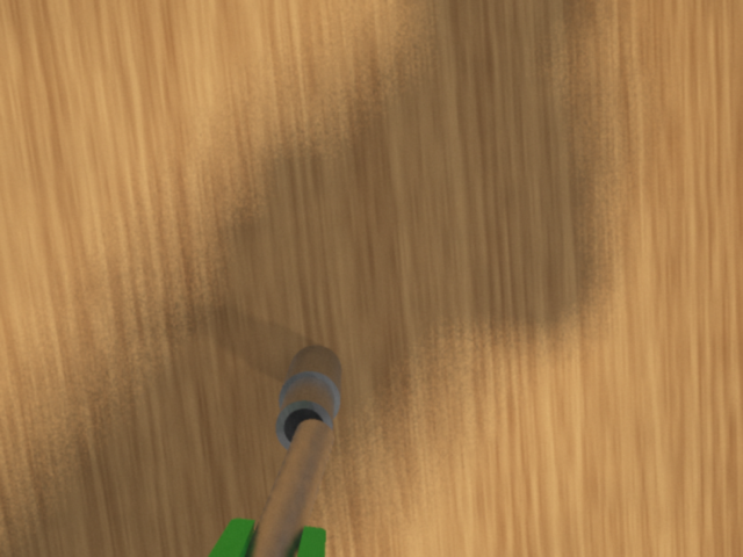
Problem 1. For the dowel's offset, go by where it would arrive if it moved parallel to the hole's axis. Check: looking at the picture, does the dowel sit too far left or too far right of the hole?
Too far right
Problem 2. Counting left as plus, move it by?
4 mm
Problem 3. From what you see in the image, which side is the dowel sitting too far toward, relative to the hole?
The right
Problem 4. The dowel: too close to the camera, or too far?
Too close
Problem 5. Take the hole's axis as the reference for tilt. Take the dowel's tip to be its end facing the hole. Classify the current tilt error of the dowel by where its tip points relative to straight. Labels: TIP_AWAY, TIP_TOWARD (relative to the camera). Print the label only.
TIP_TOWARD
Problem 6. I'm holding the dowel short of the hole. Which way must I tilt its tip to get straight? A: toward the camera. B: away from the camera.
B
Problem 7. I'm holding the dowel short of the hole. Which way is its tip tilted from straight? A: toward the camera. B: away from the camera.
A
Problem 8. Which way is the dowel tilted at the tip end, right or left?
Right
